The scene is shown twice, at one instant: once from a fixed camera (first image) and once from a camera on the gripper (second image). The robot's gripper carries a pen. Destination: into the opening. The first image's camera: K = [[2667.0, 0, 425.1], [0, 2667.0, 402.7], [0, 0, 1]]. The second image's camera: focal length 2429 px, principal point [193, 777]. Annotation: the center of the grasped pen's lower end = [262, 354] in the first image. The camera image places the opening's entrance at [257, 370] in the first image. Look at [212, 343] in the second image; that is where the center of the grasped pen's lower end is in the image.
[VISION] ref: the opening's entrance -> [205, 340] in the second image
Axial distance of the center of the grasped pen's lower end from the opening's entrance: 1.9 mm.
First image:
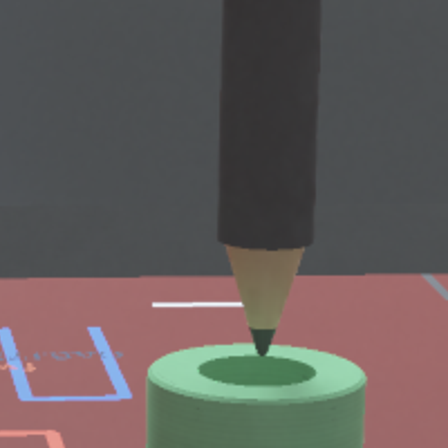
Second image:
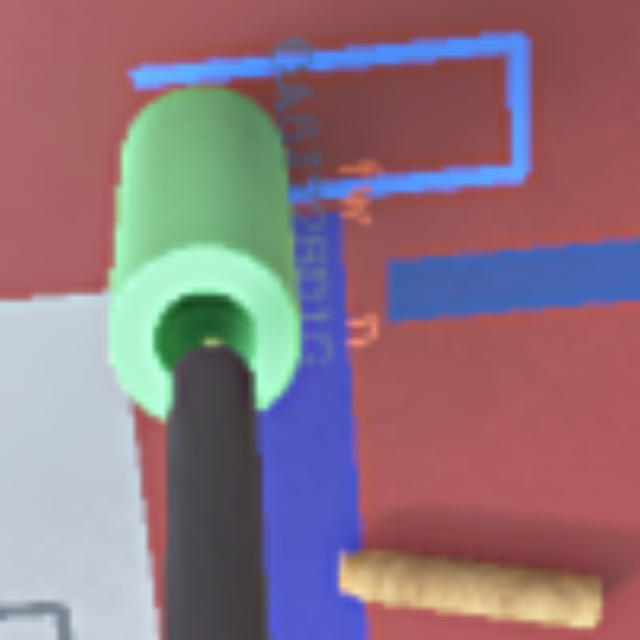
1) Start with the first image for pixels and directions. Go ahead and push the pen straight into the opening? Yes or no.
Yes. It's lined up and straight, so guide it straight in.
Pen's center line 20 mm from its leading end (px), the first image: [267, 163]
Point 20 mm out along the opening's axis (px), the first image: [262, 180]
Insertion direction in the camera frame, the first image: [-0.04, 0.96, 0.27]
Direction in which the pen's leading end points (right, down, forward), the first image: [-0.04, 0.96, 0.27]
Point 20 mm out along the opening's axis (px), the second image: [206, 411]
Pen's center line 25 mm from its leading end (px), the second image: [213, 434]
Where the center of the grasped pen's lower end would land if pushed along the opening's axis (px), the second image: [211, 336]
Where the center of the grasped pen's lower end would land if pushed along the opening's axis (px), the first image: [261, 372]
